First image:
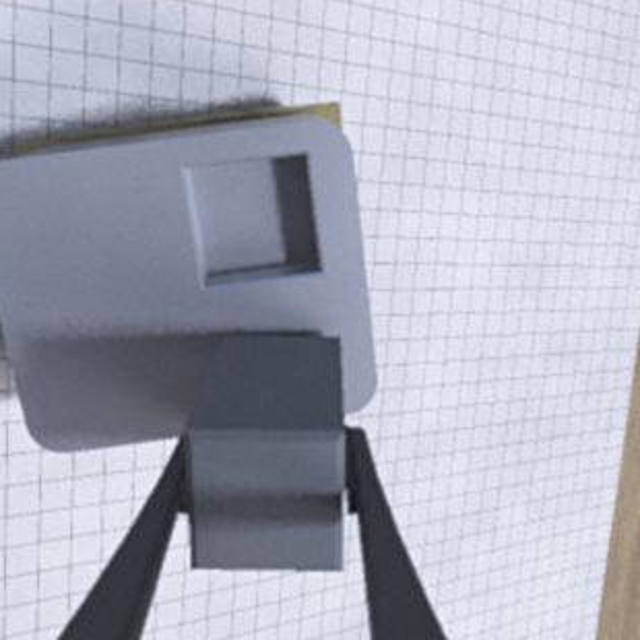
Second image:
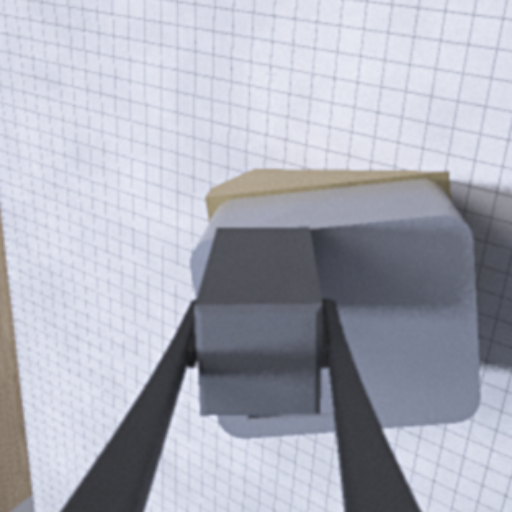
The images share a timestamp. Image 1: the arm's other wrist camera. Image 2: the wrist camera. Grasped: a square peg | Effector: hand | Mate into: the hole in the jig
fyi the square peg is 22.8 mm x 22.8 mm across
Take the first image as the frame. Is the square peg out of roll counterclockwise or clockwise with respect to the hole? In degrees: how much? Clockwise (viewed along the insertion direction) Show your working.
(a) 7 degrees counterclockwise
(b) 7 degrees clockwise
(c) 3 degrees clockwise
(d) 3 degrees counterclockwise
Across its tip, its midline runs from (232, 388) to (334, 389)
Matched to the hole, that would run from (232, 394) to (333, 383)
So it's rolled about 7° clockwise
Final answer: b

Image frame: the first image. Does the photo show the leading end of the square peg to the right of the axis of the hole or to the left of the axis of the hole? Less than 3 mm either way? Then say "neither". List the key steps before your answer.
Tip at (283, 388), hole at (254, 222)
Gap along the axis ≈ 2.2 mm
Pushed straight in, it lands at (282, 384)
Its miss has a component of 27.0 px right
Scale that way ≈ 5.1 px/mm
Offset = 27.0 / 5.1 = 5.3 mm
Final answer: right

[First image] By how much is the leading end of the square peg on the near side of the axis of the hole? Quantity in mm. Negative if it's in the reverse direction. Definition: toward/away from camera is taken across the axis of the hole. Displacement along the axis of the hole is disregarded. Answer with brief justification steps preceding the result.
The first image: tip at (283, 388), hole at (254, 222)
The second image: tip at (263, 268), hole at (285, 380)
Let g be the gap along the axis, d the offset away from the first image's camera, and s the offset to the right in the first image
s ≈ 5.3 mm
In the first image it looks 32.3 mm out along the axis: 0.16 g + 0.98 d - 0.1 s = 32.3
In the second image it looks -26.3 mm out along the axis: 0.53 g - 0.84 d + 0.08 s = -26.3
Solving: g = 2.1 mm, d = 33.2 mm
Final answer: -33.2

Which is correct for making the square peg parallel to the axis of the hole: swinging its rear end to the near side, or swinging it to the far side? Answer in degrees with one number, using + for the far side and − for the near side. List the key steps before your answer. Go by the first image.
Tip at (283, 388)
30 mm back along its center line: (272, 455)
If it were straight, that would be at (286, 455)
The difference has a component of 0.3 px to the far side
At about 5.6 px/mm, that's 0.3 / 5.6 = 0.1 mm
Its rear end leans asin(0.1 / 30) = 0° that way
Final answer: 0

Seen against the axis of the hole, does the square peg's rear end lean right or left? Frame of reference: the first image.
left

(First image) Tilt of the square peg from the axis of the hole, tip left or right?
right
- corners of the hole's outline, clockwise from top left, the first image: (184, 169), (306, 153), (321, 272), (204, 288)
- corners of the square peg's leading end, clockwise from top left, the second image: (222, 230), (304, 230), (304, 305), (224, 306)
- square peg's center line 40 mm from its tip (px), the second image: (260, 347)
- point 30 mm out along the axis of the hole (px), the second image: (276, 453)
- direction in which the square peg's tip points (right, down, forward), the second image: [-0.02, -0.28, 0.96]
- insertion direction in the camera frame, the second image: [0.05, -0.28, 0.96]
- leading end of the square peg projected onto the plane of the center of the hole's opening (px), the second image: (264, 265)
